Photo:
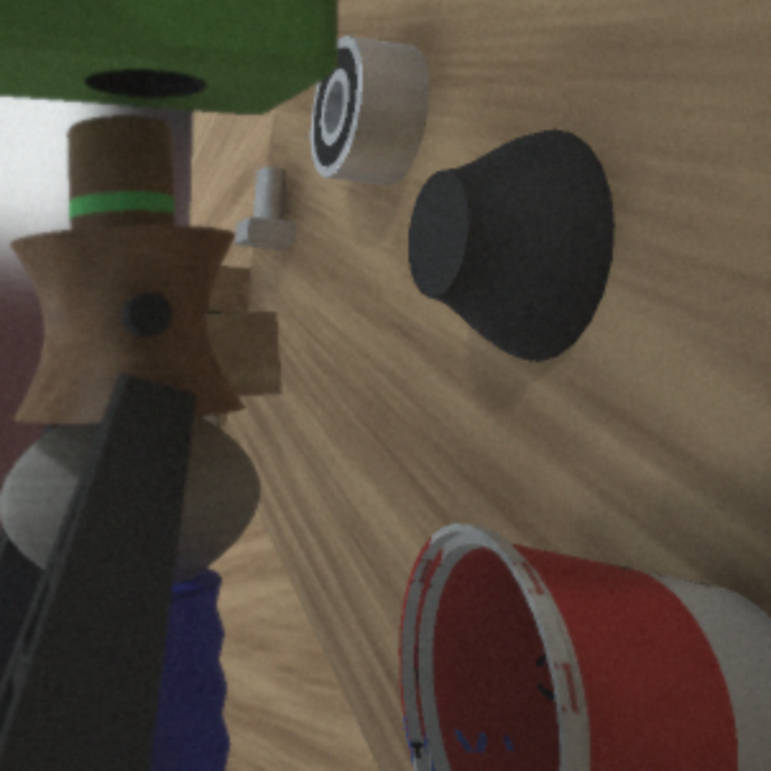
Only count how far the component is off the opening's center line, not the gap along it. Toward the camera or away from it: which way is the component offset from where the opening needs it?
Away
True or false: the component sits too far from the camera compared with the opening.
True
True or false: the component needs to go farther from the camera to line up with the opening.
False
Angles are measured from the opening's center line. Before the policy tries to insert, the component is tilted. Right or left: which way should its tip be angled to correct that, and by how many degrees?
Right, 4 degrees
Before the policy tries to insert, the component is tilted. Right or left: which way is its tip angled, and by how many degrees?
Left, 4 degrees
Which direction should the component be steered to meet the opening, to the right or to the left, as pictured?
It should be steered to the right.
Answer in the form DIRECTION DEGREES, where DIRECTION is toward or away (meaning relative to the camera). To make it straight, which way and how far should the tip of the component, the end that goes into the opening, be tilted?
toward 4
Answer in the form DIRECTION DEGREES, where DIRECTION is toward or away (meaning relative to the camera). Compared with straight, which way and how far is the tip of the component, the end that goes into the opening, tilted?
away 4
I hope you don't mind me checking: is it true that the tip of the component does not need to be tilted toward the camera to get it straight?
No
